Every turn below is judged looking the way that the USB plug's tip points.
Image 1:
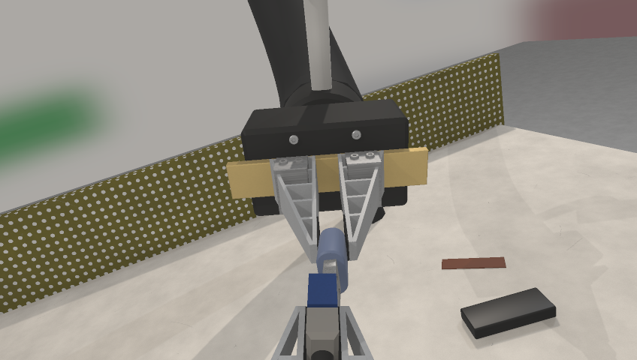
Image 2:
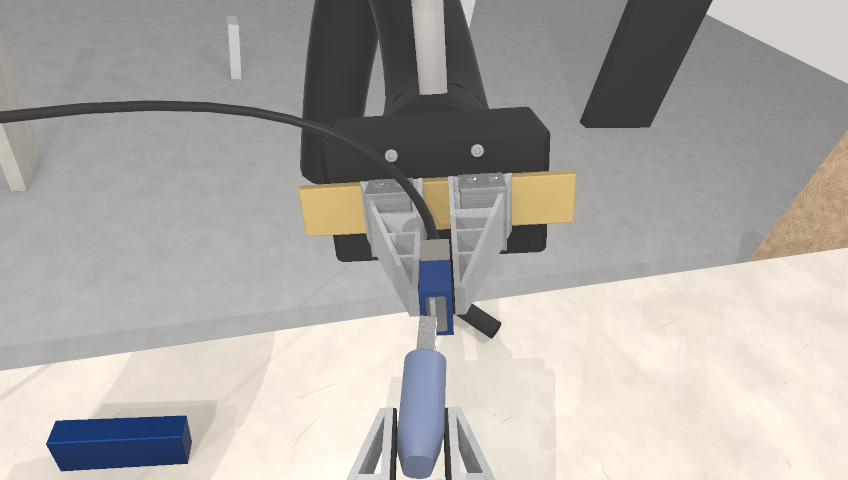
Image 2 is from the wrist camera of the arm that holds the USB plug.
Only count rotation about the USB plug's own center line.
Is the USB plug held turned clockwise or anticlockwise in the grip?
Clockwise
